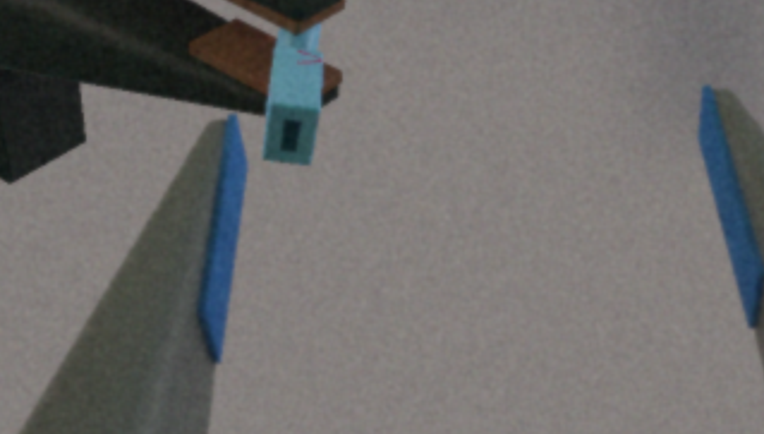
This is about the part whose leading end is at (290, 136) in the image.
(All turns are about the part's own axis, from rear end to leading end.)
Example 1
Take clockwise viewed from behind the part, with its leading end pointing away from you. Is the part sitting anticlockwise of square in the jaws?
yes
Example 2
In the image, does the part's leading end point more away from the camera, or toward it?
toward
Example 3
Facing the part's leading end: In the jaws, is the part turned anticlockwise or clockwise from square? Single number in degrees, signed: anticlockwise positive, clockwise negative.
-7
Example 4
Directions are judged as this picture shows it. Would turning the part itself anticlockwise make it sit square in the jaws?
yes
